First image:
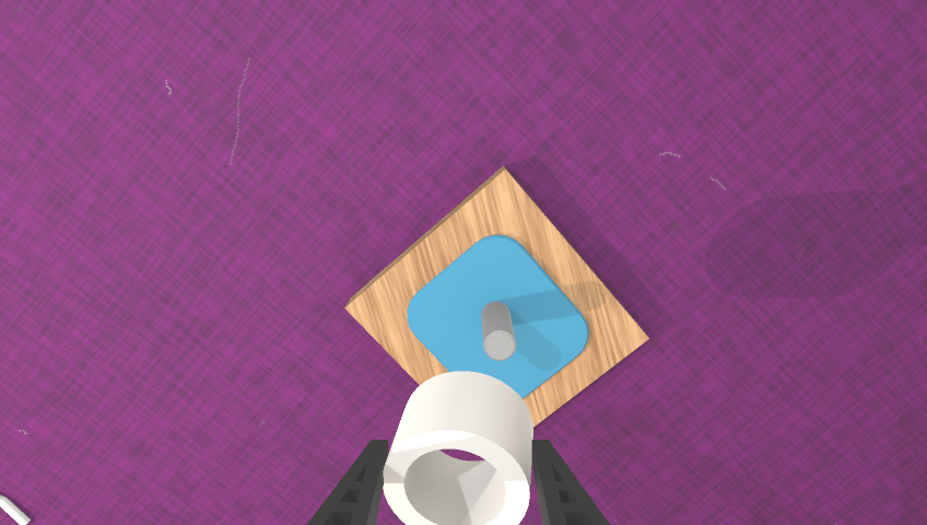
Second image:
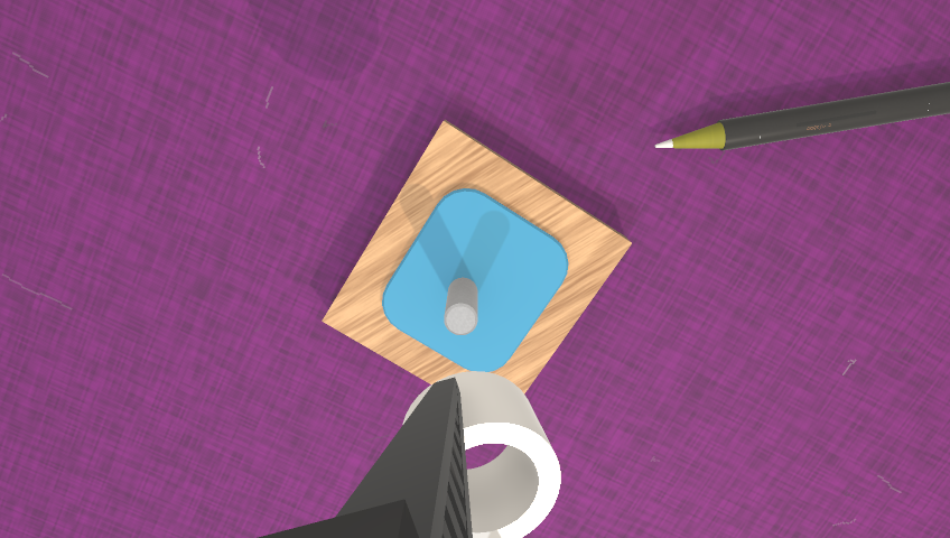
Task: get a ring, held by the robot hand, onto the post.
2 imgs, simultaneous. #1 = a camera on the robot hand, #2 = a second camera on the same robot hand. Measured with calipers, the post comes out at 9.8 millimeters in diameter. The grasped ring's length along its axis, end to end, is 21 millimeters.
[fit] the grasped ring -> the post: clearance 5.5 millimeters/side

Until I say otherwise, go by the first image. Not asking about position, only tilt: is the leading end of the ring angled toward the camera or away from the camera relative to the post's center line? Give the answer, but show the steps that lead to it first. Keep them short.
Leading end at x=468, y=425
20 mm back along its center line: x=455, y=488
If it were straight, that would be at x=468, y=475
The difference has a component of 13.0 px away from the camera
At about 4.39 px/mm, that's 13.0 / 4.39 = 3.0 mm
Its tail end leans asin(3.0 / 20) = 9° that way, so its leading end points toward the camera
Answer: toward

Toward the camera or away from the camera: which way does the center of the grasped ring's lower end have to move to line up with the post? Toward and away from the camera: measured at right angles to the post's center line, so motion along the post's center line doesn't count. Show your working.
The first image: leading end at x=468, y=425, post at x=500, y=346
The second image: leading end at x=468, y=430, post at x=460, y=320
Let g be the gap along the axis, d the offset away from the first image's camera, and s the offset to the right in the first image
s ≈ -9.8 mm
In the first image it looks 16.8 mm out along the axis: 0.38 g + 0.92 d + 0.06 s = 16.8
In the second image it looks 24.3 mm out along the axis: 0.33 g - 0.4 d - 0.86 s = 24.3
Solving: g = 47.3 mm, d = -0.6 mm
Answer: away

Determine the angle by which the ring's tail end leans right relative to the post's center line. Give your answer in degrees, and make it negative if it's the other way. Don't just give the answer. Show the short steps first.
Leading end at x=468, y=425
20 mm back along its center line: x=455, y=488
If it were straight, that would be at x=468, y=475
The difference has a component of 14.4 px left
At about 5.0 px/mm, that's 14.4 / 5.0 = 2.9 mm
Its tail end leans asin(2.9 / 20) = 8° that way, so its leading end points right
Answer: -8

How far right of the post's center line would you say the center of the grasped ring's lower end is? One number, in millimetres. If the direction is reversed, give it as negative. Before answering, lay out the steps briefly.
Leading end at x=468, y=425, post at x=500, y=346
Gap along the axis ≈ 47.4 mm
Pushed straight on, it lands at x=467, y=346
Its miss has a component of 32.5 px left
Scale that way ≈ 3.33 px/mm
Offset = 32.5 / 3.33 = 9.8 mm
Answer: -9.8
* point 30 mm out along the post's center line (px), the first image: x=506, y=391
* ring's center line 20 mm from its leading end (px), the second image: x=486, y=487
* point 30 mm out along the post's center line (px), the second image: x=457, y=360
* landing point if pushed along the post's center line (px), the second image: x=470, y=350

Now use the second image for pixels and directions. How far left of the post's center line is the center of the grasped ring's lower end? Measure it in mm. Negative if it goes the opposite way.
-3.2

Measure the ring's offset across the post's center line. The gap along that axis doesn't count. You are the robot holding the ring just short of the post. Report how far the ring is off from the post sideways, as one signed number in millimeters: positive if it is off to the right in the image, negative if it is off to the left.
+3.2 mm
